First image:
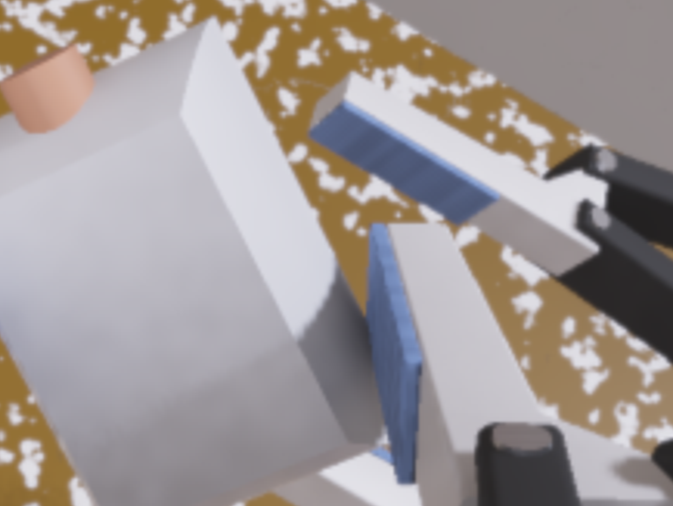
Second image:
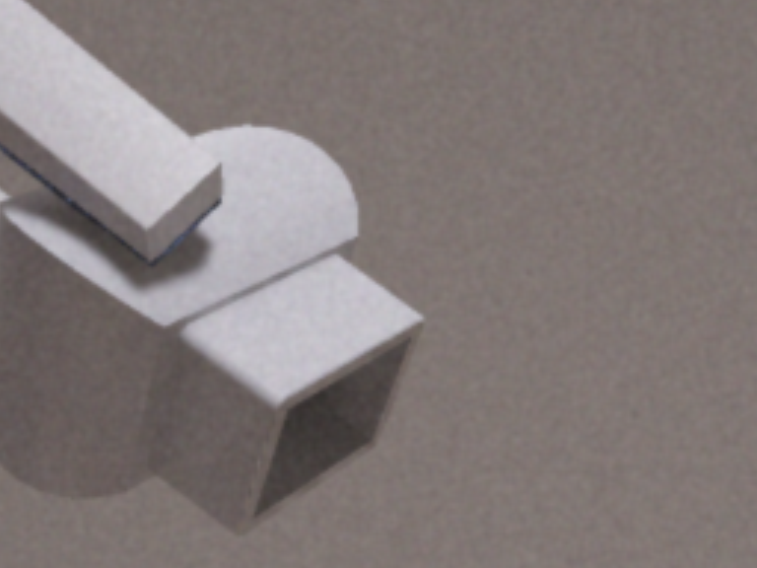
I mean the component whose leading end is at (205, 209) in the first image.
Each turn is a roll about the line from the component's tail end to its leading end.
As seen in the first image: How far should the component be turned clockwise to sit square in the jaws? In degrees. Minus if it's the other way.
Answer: 28
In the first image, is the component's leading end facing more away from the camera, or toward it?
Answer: Away
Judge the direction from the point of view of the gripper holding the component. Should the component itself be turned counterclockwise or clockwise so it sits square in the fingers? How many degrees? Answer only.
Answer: 28° clockwise
